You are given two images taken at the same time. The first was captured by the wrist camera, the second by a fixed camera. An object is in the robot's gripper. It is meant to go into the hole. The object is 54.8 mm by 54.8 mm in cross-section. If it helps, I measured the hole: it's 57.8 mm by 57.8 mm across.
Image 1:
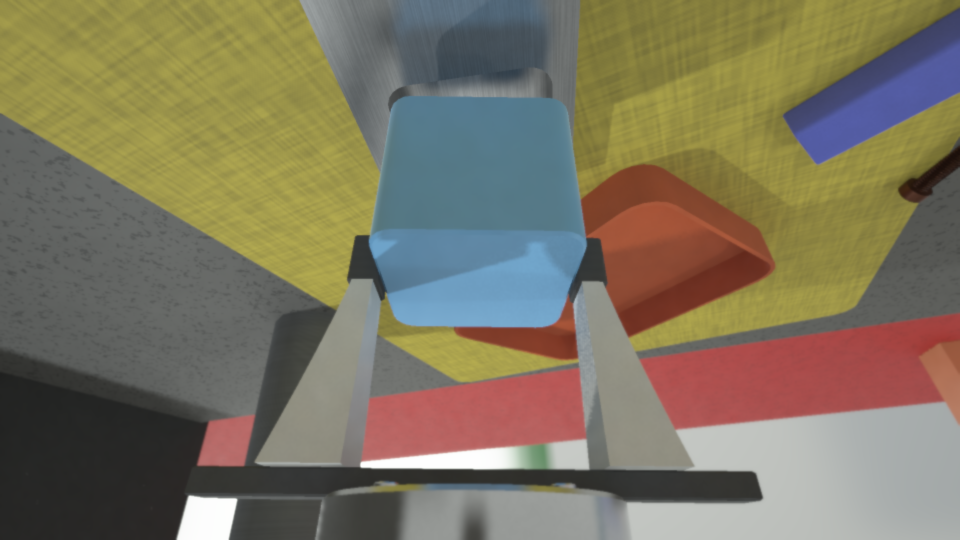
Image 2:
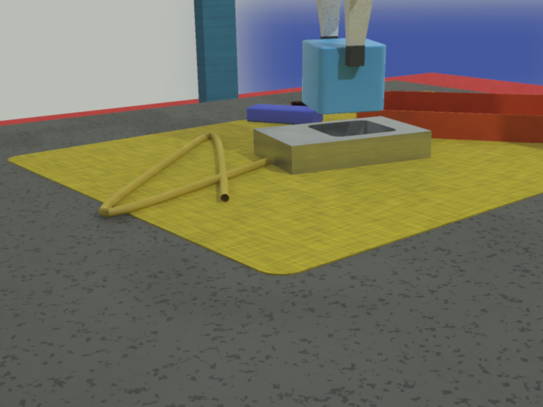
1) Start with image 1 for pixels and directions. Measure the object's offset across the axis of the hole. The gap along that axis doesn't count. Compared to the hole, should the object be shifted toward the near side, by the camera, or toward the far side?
Toward the far side, 8.1 mm.
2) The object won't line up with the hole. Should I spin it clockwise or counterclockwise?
Spin it 8.5° counterclockwise.
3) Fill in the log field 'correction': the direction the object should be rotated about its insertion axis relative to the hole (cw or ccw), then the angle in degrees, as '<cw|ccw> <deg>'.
ccw 8.5
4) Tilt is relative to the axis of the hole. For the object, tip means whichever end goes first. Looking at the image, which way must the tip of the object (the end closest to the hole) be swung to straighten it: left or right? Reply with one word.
left
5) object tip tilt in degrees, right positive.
2.8
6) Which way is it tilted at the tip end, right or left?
right
